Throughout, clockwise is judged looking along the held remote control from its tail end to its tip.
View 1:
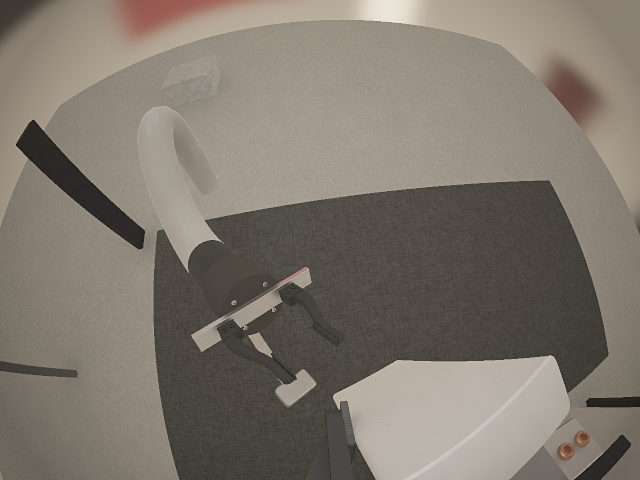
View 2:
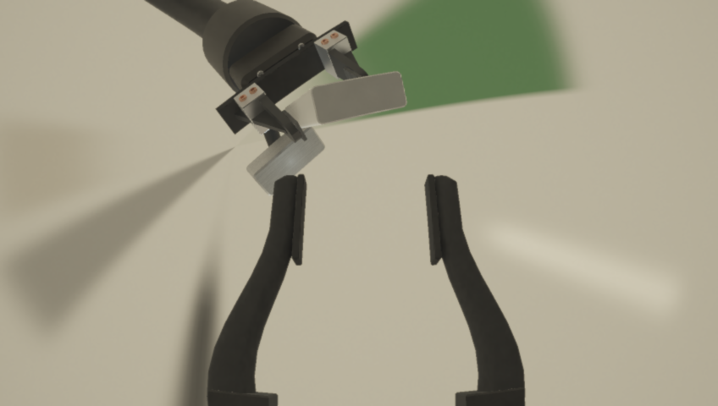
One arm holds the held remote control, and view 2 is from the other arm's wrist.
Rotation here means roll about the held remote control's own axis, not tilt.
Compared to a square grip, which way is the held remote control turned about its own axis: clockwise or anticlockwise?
anticlockwise
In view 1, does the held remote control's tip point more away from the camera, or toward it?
away
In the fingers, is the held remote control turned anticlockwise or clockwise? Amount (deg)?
23 degrees anticlockwise
